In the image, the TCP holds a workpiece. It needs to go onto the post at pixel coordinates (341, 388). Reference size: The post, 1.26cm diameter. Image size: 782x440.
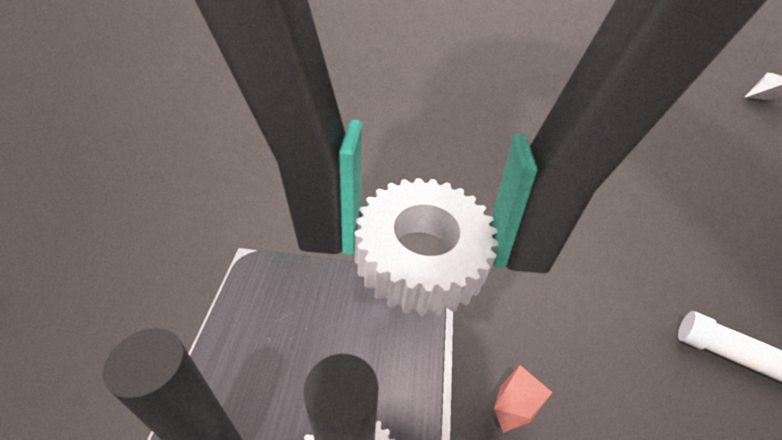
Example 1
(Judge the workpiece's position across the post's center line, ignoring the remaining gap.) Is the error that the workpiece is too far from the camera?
Yes

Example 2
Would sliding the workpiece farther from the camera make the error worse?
Yes

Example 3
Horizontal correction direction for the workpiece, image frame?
left

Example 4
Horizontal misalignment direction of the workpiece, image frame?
right

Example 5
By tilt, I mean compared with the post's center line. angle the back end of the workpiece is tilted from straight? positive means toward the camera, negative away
+3°
